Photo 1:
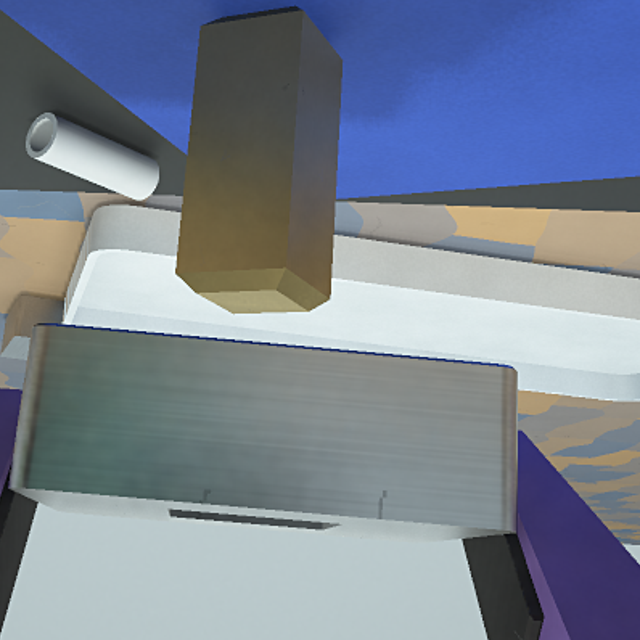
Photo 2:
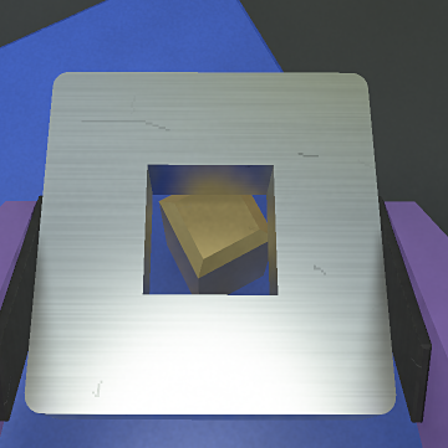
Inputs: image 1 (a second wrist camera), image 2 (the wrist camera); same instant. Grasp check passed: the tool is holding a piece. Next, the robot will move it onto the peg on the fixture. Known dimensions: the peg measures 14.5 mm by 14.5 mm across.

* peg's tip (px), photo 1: (253, 302)
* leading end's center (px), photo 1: (261, 382)
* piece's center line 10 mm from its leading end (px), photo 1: (254, 474)
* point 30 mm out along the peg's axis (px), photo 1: (233, 560)
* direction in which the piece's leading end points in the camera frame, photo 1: [0.08, -0.94, 0.33]
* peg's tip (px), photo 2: (216, 216)
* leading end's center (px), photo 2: (209, 252)
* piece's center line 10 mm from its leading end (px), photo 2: (210, 236)
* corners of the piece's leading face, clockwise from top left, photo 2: (68, 109), (351, 110), (376, 420), (42, 419)
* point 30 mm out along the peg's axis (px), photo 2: (219, 159)
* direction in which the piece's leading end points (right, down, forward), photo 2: [0.00, 0.46, 0.89]
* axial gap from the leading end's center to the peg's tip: 11 mm
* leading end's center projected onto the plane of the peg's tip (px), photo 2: (209, 266)
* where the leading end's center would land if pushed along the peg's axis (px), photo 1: (268, 286)
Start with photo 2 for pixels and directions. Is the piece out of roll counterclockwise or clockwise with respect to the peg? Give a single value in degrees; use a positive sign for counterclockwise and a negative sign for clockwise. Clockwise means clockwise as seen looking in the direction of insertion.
-28
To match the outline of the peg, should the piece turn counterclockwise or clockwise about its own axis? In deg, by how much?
counterclockwise, 28 degrees
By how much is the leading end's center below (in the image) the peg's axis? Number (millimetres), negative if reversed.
8
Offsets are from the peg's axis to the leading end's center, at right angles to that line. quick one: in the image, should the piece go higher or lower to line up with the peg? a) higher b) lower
a
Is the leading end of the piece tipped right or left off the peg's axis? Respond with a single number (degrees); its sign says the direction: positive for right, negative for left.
0
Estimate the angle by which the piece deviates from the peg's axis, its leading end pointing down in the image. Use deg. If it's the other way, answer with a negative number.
0
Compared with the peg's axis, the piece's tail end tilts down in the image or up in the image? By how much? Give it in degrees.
0 degrees
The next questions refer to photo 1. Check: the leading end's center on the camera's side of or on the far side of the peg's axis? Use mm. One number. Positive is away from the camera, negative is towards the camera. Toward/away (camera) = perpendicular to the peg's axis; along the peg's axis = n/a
-8
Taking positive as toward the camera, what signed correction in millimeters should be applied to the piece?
-8 mm
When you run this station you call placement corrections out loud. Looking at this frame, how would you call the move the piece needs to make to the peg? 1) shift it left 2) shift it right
1
